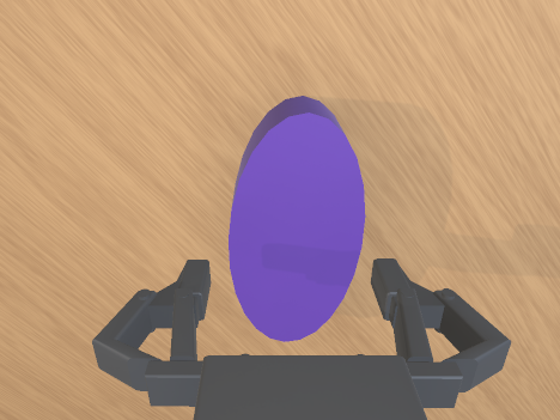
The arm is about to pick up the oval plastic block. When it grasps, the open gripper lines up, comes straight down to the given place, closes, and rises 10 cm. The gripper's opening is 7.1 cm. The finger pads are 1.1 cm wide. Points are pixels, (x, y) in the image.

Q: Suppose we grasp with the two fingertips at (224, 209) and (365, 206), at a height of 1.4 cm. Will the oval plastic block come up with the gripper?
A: Yes.
